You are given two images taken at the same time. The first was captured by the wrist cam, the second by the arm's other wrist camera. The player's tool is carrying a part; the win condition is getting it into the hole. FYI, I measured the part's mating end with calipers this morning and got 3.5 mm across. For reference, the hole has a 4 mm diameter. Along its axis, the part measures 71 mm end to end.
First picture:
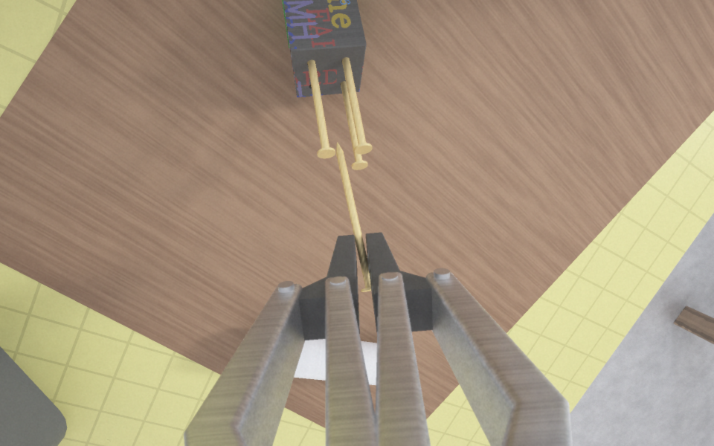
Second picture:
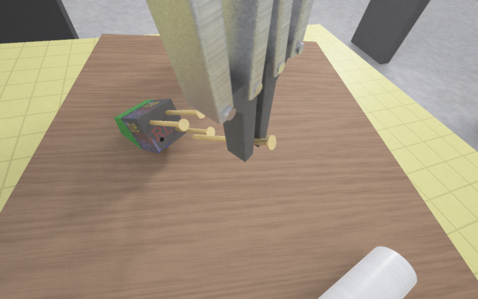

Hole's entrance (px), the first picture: (312, 86)
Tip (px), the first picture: (337, 142)
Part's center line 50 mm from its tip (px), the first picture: (359, 241)
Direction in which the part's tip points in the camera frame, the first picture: [-0.21, -0.94, 0.26]
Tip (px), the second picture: (190, 136)
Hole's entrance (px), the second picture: (162, 139)
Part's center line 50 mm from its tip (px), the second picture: (241, 140)
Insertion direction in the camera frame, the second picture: [-0.72, -0.11, 0.69]
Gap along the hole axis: 33.5 mm
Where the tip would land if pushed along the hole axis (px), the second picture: (168, 133)
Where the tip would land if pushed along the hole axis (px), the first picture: (327, 83)
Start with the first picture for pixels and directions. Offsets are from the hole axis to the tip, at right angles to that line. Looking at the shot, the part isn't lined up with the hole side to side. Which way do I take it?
Left
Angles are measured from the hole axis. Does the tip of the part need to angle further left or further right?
Further right
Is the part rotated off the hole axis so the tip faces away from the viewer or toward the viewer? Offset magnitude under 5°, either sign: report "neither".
neither
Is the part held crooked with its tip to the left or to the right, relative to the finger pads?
Left
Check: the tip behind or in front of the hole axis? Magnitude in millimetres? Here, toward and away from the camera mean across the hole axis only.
In front, 0.3 mm
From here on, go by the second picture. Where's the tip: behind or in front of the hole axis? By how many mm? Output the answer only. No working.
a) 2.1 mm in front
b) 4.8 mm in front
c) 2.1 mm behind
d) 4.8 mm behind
d
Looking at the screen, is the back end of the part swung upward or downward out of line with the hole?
upward
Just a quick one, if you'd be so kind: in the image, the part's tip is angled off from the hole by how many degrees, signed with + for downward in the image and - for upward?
+2°
